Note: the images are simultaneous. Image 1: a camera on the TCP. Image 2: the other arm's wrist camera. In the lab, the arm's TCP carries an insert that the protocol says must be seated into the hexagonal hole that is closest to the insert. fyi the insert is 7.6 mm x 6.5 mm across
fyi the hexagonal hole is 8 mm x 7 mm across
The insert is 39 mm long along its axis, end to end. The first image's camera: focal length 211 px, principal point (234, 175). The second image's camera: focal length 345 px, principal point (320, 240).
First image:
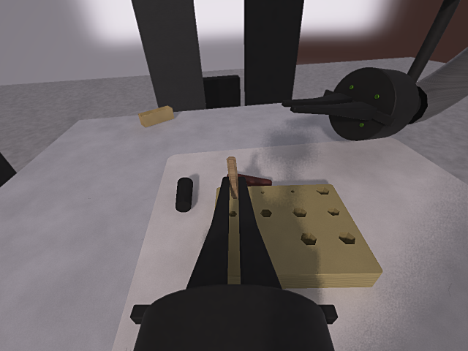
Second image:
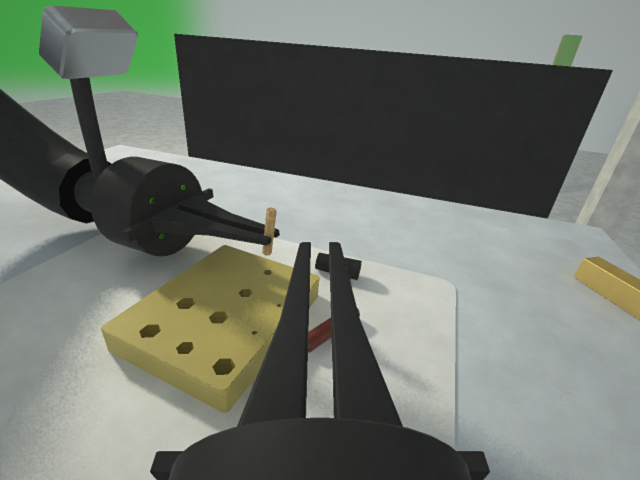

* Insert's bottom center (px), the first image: (235, 196)
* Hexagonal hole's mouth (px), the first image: (232, 214)
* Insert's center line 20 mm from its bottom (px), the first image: (233, 178)
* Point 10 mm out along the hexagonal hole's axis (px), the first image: (232, 206)
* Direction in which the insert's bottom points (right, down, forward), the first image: [0.10, 0.84, 0.53]
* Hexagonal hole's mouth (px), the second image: (268, 272)
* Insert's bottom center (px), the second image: (266, 253)
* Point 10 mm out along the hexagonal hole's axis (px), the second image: (268, 262)
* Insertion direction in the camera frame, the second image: [-0.07, 0.87, 0.49]
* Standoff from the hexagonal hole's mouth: 20.9 mm
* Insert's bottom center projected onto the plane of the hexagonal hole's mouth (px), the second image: (267, 274)
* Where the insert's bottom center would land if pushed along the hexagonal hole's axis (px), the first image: (236, 213)
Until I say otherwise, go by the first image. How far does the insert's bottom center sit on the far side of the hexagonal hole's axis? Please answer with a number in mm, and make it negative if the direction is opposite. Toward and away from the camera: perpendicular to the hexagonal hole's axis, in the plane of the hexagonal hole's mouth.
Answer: 1.0
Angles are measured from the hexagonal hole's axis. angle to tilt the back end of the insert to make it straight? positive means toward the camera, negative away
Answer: +5°
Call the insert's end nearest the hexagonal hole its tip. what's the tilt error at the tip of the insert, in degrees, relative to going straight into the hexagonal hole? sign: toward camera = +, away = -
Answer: +5°
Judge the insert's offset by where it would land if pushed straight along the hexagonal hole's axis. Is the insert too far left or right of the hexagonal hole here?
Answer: right
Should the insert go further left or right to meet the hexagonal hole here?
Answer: left
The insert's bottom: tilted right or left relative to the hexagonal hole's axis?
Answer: Right
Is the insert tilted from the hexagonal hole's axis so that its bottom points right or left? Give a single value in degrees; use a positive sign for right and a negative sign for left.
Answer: 3
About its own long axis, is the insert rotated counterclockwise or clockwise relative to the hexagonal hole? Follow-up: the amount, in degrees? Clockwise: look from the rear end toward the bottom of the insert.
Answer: Can't tell exactly from this view: probably between 7° clockwise and 23° counterclockwise. I'd look again from closer, or from another side.
